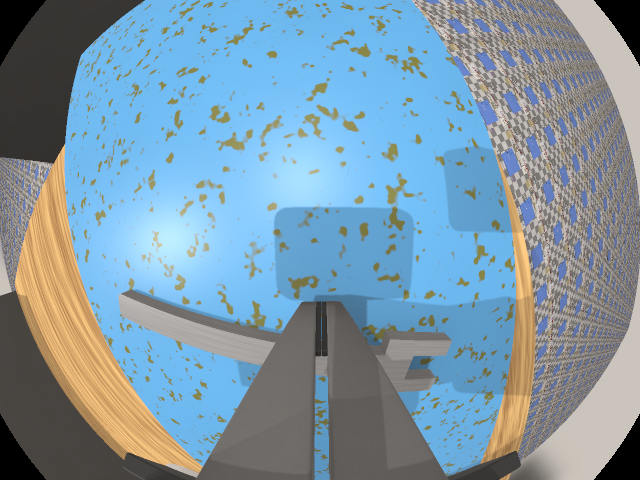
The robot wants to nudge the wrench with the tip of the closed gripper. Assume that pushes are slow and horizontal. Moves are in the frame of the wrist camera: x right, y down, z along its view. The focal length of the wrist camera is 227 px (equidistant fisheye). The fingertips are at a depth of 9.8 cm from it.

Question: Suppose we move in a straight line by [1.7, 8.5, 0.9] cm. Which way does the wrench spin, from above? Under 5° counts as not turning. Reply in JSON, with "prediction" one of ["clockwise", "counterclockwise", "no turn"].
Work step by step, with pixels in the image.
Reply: The push goes from [321, 304] to [349, 423].
In the image, it goes mostly down.
The center of mass is at [280, 351].
The push's line passes right of the center of mass.
Pushing down, right of the center of mass, turns it clockwise.
Answer: {"prediction": "clockwise"}

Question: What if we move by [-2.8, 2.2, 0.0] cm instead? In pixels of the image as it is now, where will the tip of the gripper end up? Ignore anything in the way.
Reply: [261, 345]
